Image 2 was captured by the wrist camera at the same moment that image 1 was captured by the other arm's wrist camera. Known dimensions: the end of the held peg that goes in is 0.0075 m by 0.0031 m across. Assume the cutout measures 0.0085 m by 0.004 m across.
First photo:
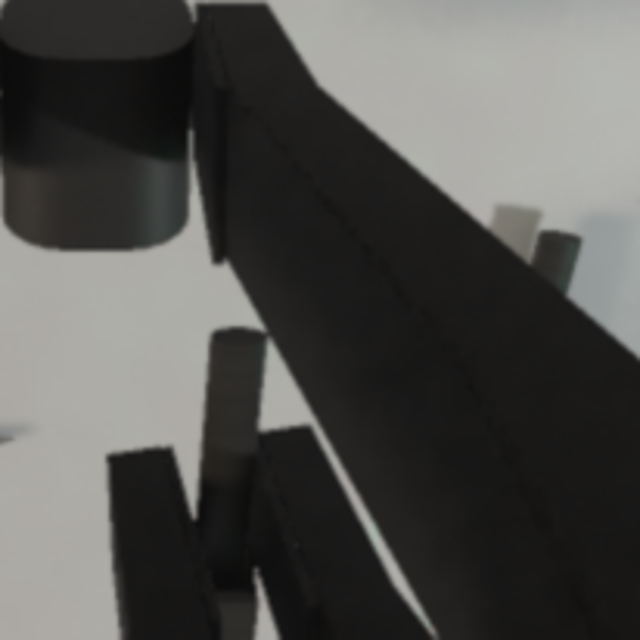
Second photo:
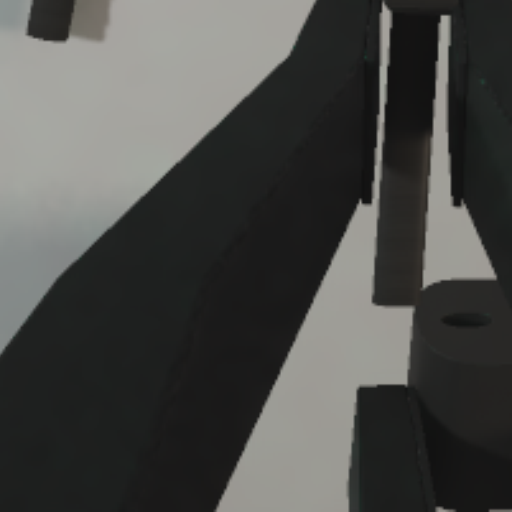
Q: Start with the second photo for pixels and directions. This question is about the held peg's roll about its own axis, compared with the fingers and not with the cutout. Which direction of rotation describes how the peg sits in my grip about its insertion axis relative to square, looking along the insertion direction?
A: Counterclockwise
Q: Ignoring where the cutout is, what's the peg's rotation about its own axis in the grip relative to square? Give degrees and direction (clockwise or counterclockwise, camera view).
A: 8° counterclockwise
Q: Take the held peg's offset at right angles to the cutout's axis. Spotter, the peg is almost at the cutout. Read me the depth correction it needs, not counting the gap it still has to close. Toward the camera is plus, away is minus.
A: -15.1 mm
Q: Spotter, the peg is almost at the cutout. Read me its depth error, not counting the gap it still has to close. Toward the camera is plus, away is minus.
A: +15.1 mm
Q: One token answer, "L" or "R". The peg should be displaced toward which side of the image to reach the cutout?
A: R
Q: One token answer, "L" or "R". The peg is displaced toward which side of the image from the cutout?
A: L
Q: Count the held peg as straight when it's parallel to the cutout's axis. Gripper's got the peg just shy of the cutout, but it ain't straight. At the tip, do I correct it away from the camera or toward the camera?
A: Away
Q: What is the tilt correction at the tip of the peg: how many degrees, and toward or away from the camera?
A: 11° away from the camera
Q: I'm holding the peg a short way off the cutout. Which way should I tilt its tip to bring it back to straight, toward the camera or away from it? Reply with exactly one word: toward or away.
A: away
